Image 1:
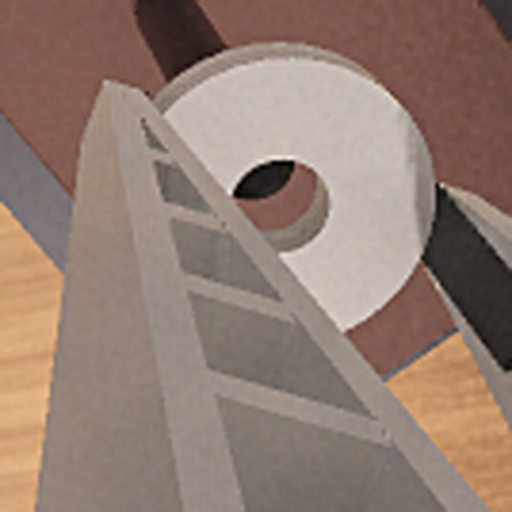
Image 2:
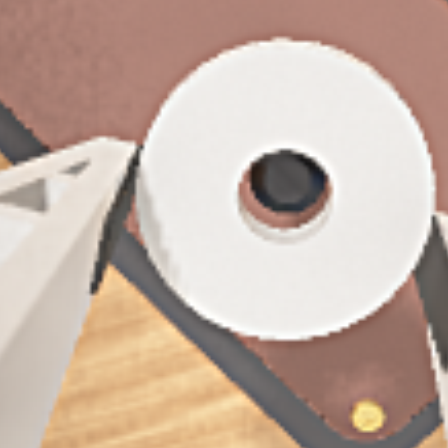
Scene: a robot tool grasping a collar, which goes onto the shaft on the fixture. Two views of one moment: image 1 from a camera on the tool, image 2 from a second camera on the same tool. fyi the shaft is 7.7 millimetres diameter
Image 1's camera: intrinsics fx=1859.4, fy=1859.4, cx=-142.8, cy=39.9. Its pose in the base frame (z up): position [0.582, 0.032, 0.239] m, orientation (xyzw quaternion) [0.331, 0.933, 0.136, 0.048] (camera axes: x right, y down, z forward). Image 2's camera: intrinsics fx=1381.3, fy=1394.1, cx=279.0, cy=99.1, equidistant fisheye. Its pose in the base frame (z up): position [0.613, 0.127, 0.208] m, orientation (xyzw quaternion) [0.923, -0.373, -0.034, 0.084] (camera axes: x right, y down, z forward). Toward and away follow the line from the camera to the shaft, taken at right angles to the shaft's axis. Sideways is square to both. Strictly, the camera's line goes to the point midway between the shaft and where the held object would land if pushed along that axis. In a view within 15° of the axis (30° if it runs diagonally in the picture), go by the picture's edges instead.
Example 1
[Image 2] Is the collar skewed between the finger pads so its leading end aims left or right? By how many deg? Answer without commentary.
0°
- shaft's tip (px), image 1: (257, 168)
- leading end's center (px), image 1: (267, 186)
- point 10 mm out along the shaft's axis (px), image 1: (281, 207)
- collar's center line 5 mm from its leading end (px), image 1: (279, 206)
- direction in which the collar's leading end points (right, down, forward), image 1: [0.00, -0.28, 0.96]
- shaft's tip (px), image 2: (287, 180)
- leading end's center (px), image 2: (284, 184)
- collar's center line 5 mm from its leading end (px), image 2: (285, 197)
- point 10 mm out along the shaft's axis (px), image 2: (288, 206)
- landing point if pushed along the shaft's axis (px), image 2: (284, 175)
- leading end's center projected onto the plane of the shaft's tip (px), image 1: (260, 173)
